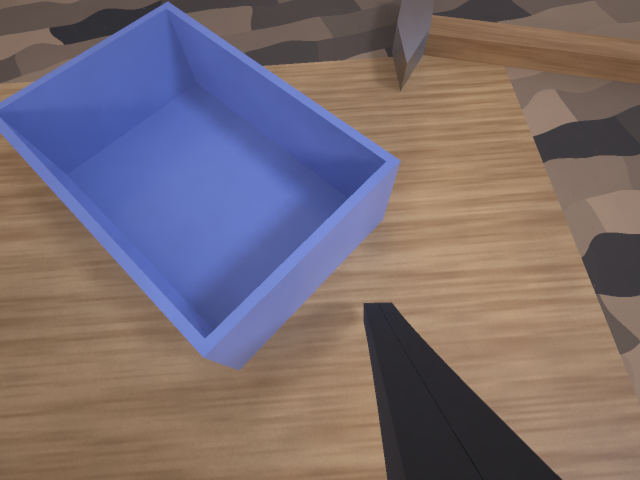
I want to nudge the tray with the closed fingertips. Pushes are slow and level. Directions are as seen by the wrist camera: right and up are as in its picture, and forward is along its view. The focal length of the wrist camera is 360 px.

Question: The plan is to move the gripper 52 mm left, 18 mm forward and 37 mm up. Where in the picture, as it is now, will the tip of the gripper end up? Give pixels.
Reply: [258, 223]

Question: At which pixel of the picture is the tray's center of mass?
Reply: [205, 179]

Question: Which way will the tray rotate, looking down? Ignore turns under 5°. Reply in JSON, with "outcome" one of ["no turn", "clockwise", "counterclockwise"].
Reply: {"outcome": "no turn"}

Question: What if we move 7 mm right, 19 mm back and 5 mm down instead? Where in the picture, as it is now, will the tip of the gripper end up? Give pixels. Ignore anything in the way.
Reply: [403, 334]

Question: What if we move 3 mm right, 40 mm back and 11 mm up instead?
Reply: [405, 299]

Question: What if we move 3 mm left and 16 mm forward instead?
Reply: [364, 303]

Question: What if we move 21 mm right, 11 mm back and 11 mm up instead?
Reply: [435, 287]

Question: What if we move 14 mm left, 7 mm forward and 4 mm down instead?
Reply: [343, 316]
